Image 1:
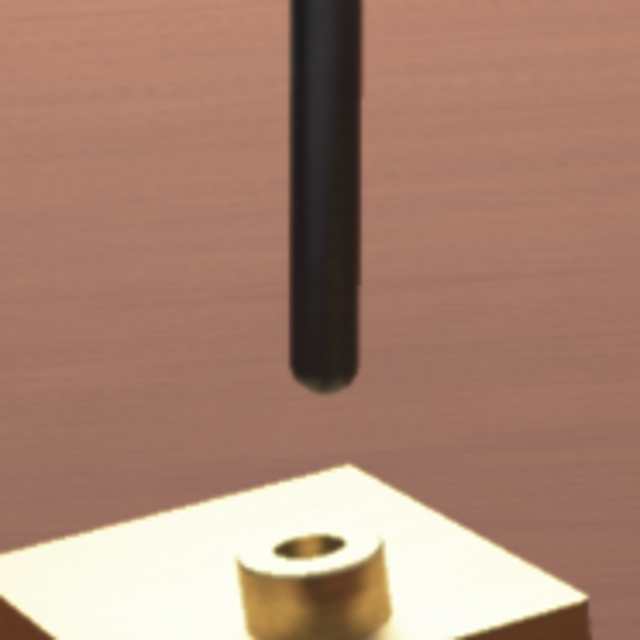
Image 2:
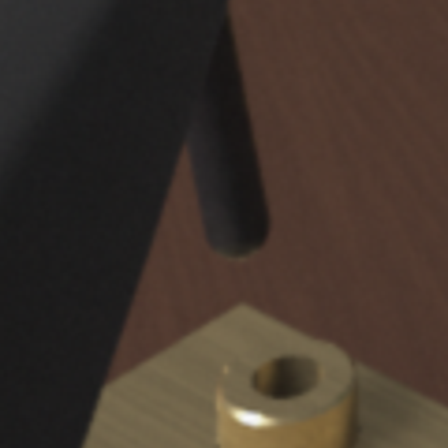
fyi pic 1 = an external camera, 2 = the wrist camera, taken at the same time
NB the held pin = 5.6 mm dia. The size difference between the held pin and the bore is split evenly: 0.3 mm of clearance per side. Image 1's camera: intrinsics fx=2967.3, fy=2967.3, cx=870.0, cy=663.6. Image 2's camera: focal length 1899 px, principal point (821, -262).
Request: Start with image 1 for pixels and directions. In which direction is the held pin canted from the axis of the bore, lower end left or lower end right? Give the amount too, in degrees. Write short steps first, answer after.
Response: Lower end at (324, 394)
20 mm back along its center line: (325, 144)
If it were straight, that would be at (291, 149)
The difference has a component of 34.4 px right
At about 12.98 px/mm, that's 34.4 / 12.98 = 2.7 mm
Its rear end leans asin(2.7 / 20) = 8° that way, so its lower end points left
Final answer: 8 degrees left
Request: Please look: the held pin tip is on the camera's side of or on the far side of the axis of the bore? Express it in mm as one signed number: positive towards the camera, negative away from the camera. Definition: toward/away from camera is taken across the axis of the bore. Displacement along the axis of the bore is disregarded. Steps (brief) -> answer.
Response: Image 1: lower end at (324, 394), bore at (309, 547)
Image 2: lower end at (243, 254), bore at (287, 376)
Let g be the gap along the axis, d the offset away from image 1's camera, and s the offset to the right in image 1
s ≈ 2.8 mm
In image 1 it looks 12.0 mm out along the axis: 0.94 g + 0.34 d = 12.0
In image 2 it looks -3.3 mm across the axis (right is positive): -0.95 d - 0.31 s = -3.3
Solving: g = 11.8 mm, d = 2.6 mm
Final answer: -2.6
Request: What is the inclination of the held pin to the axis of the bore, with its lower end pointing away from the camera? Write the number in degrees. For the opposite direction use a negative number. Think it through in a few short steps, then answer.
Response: If it were straight, the held pin would be seen about 73° from end-on
It's seen about 78° from end-on
Its rear end leans 78 - 73 = 5° away from the camera, so its lower end points towards the camera
Final answer: -5
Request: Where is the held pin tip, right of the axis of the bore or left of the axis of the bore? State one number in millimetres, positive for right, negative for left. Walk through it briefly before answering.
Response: Lower end at (324, 394), bore at (309, 547)
Gap along the axis ≈ 11.8 mm
Pushed straight in, it lands at (342, 532)
Its miss has a component of 34.4 px right
Scale that way ≈ 12.46 px/mm
Offset = 34.4 / 12.46 = 2.8 mm
Final answer: 2.8
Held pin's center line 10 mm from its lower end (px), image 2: (222, 150)
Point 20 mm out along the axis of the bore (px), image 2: (279, 179)
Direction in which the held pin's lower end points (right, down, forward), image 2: [0.10, 0.96, 0.25]
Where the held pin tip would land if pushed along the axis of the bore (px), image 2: (248, 369)
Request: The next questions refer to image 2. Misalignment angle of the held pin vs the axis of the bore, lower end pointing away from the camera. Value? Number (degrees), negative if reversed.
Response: -6
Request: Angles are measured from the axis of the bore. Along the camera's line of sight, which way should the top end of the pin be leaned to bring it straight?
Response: Toward the camera
